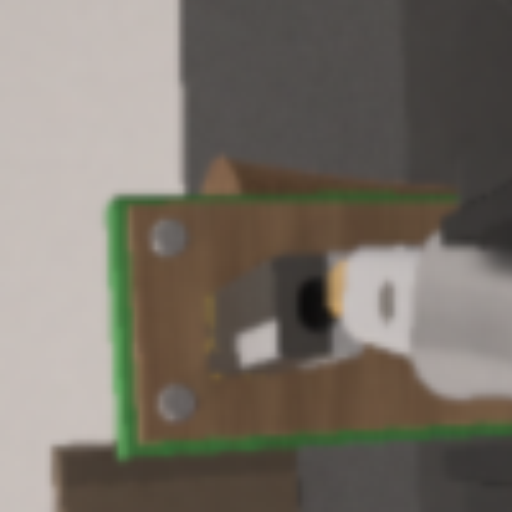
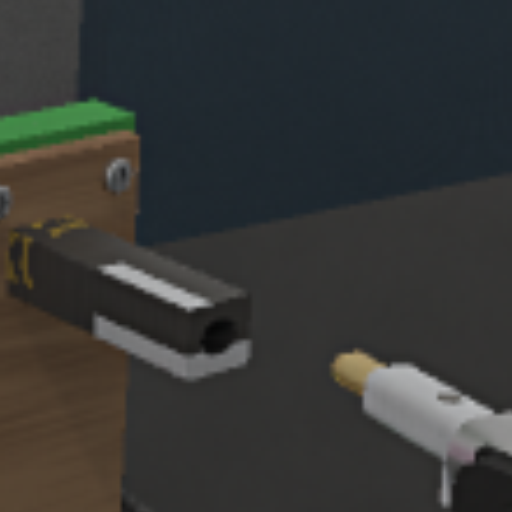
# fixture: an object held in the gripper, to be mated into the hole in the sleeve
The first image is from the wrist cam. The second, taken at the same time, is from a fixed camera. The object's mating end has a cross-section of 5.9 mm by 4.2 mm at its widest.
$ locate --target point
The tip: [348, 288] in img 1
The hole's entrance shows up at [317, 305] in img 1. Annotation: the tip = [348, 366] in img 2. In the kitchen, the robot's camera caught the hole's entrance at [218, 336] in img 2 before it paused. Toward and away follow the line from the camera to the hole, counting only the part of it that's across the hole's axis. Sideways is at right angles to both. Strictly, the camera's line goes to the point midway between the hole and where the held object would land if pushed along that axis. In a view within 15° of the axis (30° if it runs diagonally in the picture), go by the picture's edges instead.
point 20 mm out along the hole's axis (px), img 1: [369, 284]
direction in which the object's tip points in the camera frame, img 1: [-0.29, -0.16, 0.94]
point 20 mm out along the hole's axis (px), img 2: [315, 380]
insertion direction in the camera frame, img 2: [-0.66, -0.10, 0.75]
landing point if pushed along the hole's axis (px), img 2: [214, 307]
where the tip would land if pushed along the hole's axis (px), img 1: [280, 316]
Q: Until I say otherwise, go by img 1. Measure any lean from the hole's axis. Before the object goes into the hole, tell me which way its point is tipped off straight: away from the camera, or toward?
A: Away
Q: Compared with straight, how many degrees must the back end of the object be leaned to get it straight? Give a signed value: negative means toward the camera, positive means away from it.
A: +3.9°
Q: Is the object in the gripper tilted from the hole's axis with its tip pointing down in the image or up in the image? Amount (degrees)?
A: 9.3° up
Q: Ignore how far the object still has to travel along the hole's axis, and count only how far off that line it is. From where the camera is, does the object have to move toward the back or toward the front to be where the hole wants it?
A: back
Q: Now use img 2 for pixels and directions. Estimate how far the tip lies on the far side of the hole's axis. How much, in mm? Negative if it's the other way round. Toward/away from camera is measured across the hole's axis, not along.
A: -3.2
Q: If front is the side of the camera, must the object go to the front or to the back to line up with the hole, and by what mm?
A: To the back, 3.2 mm.
